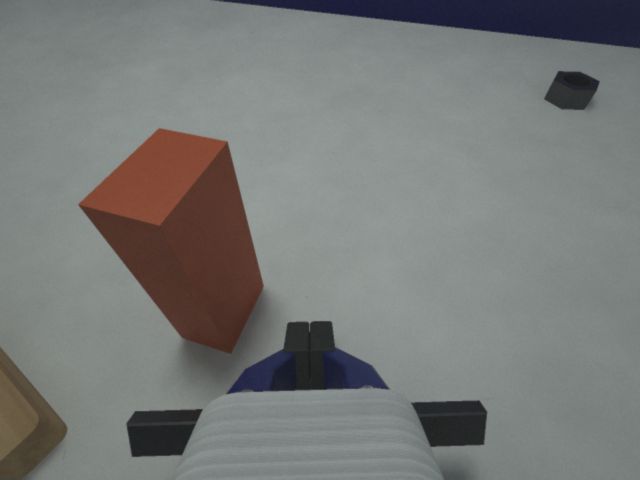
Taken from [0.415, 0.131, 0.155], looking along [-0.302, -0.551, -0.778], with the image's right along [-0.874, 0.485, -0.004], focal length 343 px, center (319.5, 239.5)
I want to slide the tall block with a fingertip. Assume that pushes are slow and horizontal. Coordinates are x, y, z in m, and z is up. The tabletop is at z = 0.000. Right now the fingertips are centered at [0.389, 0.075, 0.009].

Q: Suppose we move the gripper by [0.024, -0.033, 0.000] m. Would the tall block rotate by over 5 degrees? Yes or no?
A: No

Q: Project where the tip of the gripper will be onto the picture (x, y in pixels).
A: [232, 306]

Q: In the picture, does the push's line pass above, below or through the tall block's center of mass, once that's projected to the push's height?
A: Through it

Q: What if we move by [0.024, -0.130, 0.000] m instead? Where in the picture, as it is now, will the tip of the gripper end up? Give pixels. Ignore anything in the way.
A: [180, 184]

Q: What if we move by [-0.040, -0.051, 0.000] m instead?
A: [330, 230]
